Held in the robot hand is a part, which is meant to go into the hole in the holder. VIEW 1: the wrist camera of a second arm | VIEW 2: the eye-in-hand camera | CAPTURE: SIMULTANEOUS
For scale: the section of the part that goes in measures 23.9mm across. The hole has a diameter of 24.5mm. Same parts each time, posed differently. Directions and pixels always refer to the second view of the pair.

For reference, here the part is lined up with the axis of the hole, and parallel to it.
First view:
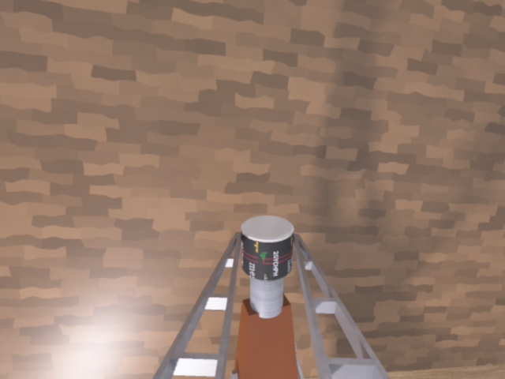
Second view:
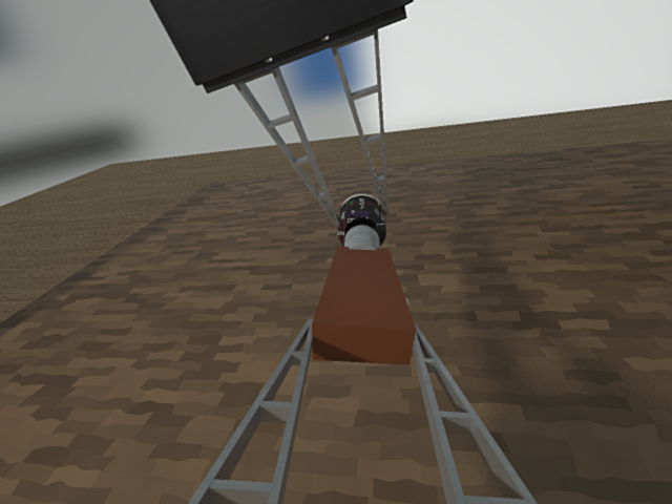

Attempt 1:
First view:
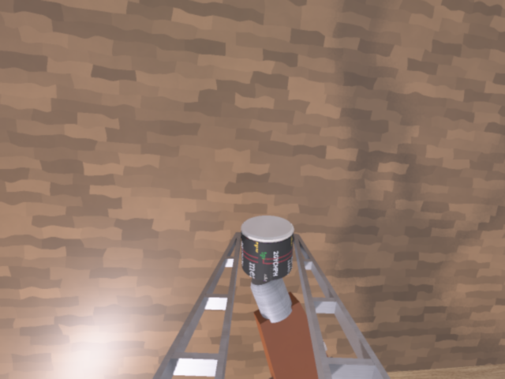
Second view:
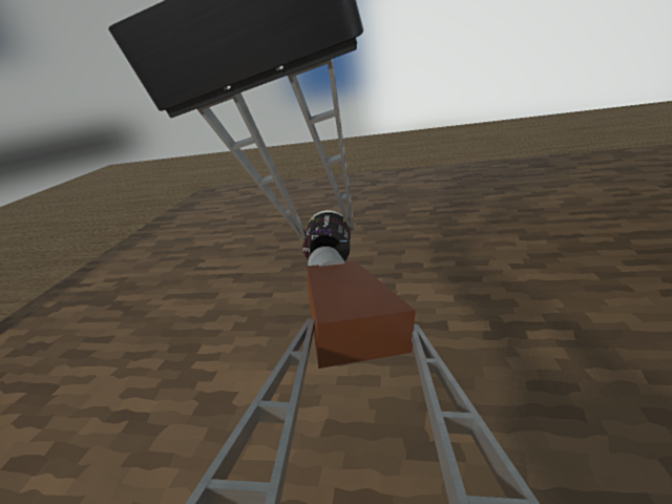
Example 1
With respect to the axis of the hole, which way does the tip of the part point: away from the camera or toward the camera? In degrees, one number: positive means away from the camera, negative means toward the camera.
14
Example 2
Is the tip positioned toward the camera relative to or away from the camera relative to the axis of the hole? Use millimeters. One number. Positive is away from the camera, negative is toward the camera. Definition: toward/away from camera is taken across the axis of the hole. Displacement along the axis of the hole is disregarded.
2.3
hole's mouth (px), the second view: [326, 249]
